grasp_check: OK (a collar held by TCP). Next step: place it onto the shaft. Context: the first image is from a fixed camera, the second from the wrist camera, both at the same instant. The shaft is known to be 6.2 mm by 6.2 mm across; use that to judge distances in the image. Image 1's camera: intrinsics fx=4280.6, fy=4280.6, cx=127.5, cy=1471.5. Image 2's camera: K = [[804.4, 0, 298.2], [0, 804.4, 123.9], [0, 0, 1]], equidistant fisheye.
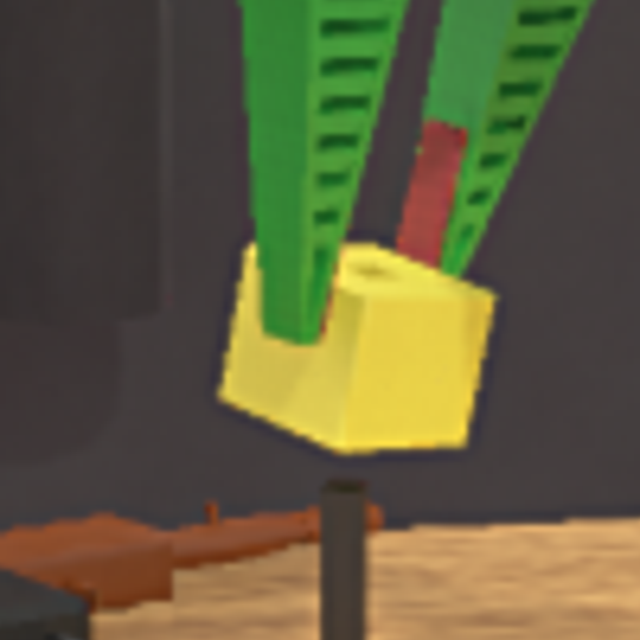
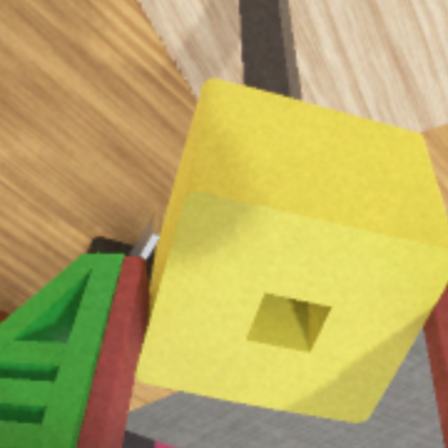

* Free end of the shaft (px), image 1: x=343, y=480
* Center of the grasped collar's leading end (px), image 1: x=342, y=421
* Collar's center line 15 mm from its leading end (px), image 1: x=362, y=316
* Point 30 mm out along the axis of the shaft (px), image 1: x=342, y=265
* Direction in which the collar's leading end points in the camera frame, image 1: [-0.17, 0.87, 0.46]
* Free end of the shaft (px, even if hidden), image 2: x=278, y=146
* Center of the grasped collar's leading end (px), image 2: x=284, y=196
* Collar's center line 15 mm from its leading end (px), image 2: x=286, y=281
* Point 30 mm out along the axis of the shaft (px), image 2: x=300, y=352
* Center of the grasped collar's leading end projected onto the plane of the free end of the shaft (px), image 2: x=279, y=147
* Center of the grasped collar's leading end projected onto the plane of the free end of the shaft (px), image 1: x=342, y=480
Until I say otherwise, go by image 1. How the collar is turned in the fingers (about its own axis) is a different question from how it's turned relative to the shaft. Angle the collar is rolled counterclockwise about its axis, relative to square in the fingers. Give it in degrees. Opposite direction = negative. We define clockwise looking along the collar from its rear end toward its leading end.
-18
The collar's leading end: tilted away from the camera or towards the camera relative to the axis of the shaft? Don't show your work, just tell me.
Away
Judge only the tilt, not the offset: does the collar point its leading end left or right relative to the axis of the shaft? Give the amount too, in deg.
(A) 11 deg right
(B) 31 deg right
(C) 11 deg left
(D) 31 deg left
C
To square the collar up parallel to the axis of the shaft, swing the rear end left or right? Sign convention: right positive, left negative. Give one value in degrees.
-11
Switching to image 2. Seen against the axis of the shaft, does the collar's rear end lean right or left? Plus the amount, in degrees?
3 deg left
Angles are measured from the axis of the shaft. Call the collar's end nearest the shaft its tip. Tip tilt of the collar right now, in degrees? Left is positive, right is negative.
-3°
